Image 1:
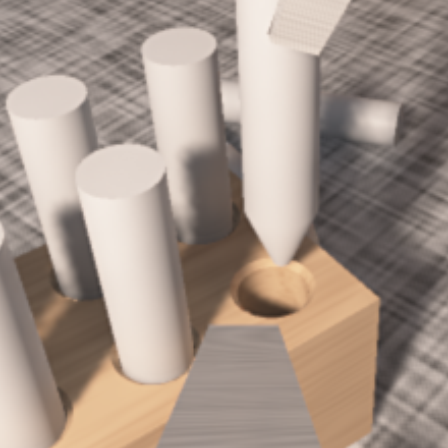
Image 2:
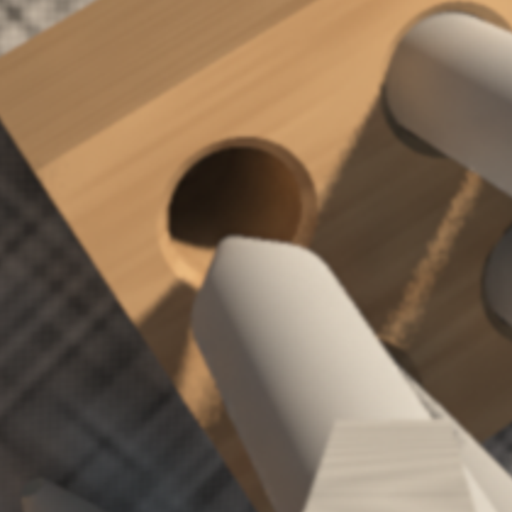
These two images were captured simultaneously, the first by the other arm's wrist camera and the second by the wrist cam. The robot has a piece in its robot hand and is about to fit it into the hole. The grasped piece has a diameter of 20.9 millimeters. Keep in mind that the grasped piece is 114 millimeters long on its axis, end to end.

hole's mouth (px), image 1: (272, 287)
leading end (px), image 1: (281, 261)
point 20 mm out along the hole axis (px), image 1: (269, 237)
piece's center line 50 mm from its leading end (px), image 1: (280, 106)
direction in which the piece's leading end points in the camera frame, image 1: [0.02, 0.80, 0.60]
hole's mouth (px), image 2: (239, 217)
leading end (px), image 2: (231, 253)
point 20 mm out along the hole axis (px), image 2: (280, 259)
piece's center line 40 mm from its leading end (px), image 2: (311, 390)
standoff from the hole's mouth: 7.4 mm
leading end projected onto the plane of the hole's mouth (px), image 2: (217, 237)
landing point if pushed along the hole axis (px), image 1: (282, 278)
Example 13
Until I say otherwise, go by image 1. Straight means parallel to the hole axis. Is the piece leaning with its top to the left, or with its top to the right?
Top to the right
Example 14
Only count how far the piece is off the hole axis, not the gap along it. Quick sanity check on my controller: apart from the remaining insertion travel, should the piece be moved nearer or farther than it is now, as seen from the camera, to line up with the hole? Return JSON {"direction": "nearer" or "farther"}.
{"direction": "nearer"}
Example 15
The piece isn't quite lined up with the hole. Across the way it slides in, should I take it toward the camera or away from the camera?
toward
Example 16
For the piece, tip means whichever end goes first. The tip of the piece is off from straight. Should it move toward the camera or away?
away
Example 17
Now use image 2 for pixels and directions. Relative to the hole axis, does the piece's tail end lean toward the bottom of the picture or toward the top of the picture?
down
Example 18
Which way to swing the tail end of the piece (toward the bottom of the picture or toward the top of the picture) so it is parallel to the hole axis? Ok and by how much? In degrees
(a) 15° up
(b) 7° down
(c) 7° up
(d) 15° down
c
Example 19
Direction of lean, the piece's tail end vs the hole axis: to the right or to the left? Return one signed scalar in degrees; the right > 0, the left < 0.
-3
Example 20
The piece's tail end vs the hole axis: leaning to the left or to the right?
left
